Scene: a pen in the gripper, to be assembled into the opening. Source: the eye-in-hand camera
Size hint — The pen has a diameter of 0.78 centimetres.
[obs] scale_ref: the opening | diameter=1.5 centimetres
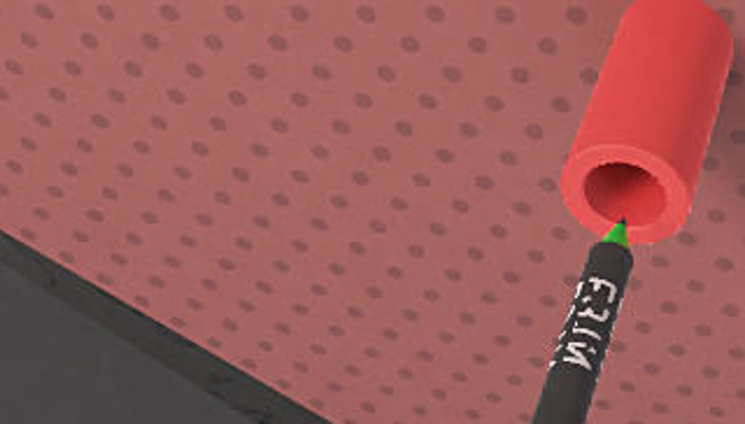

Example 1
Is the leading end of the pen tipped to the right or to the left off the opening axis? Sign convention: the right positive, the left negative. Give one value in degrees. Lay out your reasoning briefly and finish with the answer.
Leading end at (623, 219)
30 mm back along its center line: (584, 342)
If it were straight, that would be at (582, 347)
The difference has a component of 0.2 px to the right
At about 6.37 px/mm, that's 0.2 / 6.37 = 0.0 mm
Its rear end leans asin(0.0 / 30) = 0° that way
=> 0
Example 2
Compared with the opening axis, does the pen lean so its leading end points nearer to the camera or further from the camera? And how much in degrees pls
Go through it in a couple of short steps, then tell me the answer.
If it were straight, the pen would be seen about 45° from end-on
It's seen about 42° from end-on
Its rear end leans 45 - 42 = 3° nearer to the camera, so its leading end points further from the camera
=> 3 degrees further
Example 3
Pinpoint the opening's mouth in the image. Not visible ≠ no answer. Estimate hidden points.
(624, 197)
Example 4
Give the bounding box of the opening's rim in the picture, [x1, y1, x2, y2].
[582, 164, 666, 228]
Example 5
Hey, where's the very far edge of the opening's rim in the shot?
(615, 225)
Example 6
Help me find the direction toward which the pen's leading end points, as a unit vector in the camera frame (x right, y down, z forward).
[0.16, -0.66, 0.73]
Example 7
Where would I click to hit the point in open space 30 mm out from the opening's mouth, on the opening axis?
(583, 320)
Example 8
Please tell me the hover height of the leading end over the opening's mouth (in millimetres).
5.9
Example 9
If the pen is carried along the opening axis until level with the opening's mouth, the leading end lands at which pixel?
(631, 196)
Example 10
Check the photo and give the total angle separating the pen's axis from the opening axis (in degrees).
3
